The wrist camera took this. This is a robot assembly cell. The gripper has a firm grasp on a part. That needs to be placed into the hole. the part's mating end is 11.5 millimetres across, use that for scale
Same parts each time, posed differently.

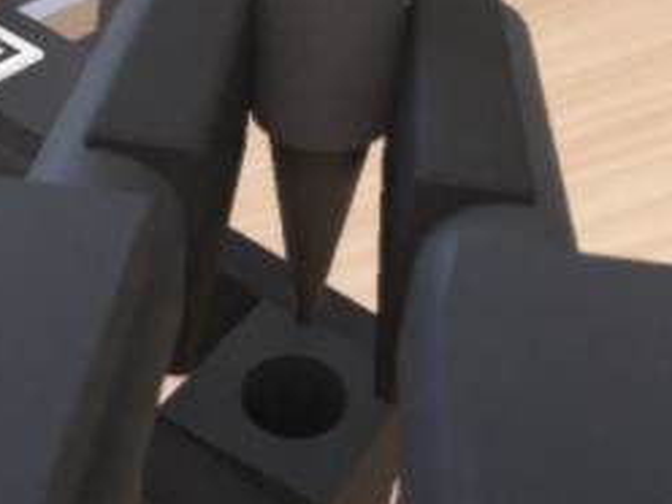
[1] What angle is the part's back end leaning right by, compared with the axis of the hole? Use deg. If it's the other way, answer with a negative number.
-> -1.9
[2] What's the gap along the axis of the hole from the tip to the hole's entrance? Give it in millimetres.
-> 11 mm

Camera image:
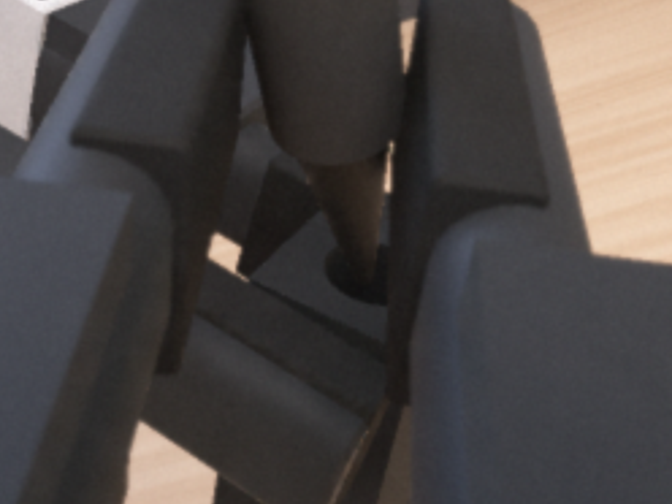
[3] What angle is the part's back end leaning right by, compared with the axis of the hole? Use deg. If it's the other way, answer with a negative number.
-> -13.2
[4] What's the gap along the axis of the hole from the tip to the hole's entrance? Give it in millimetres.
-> 4 mm

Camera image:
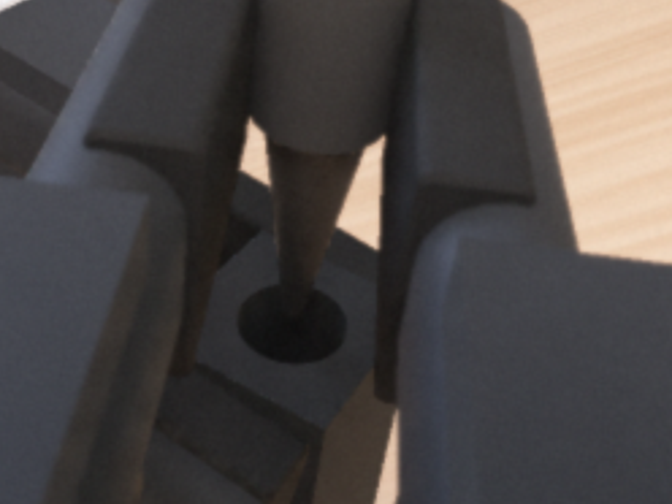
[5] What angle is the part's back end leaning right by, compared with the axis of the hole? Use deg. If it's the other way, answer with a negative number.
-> 0.0
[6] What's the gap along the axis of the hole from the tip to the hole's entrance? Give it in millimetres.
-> 2 mm

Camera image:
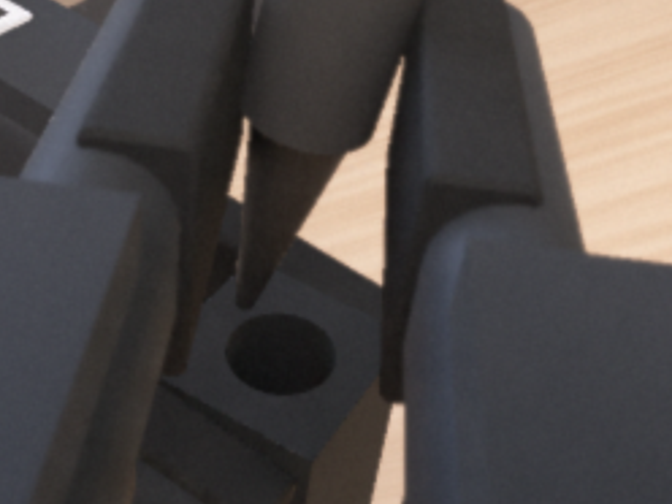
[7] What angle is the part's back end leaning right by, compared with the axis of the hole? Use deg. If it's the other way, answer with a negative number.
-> 9.1
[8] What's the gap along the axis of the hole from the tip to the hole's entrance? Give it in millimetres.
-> 6 mm

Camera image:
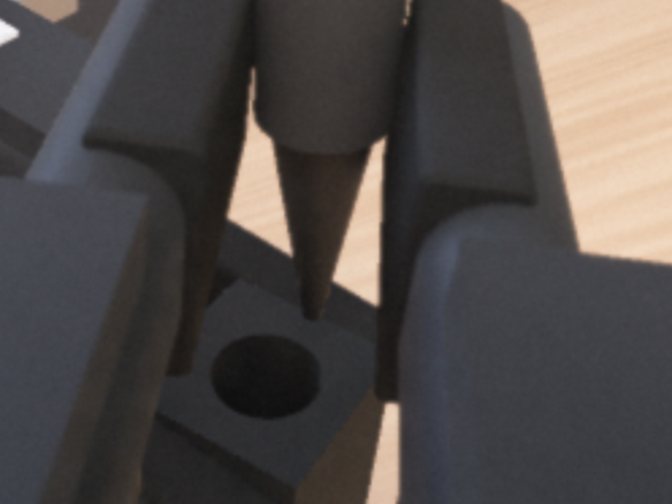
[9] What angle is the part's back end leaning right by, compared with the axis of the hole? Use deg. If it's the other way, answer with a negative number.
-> -2.8
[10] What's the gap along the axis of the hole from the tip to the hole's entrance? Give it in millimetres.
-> 7 mm

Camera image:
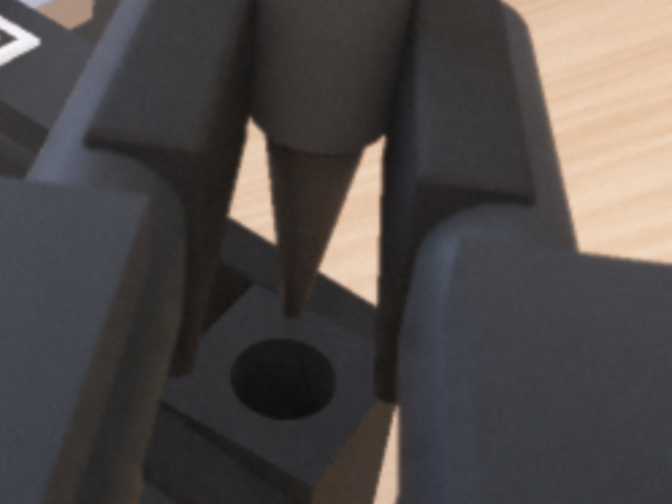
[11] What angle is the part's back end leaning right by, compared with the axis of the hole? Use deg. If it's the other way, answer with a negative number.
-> 0.0
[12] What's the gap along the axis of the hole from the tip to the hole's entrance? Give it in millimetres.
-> 11 mm

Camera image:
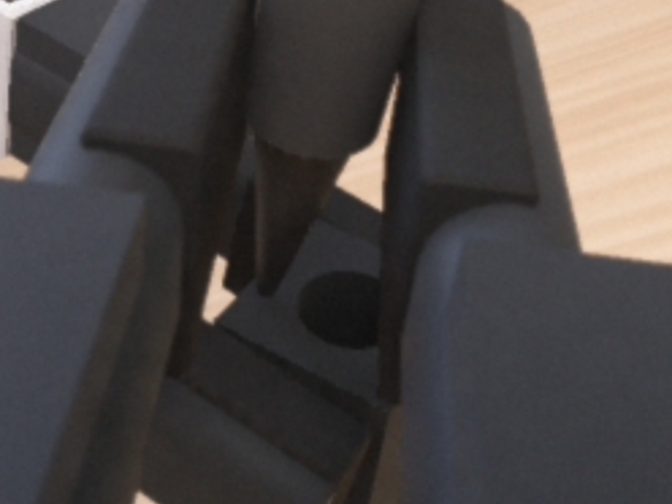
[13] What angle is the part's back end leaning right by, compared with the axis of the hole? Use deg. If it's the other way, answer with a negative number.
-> 5.7
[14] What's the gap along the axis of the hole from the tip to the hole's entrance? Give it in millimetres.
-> 1 mm
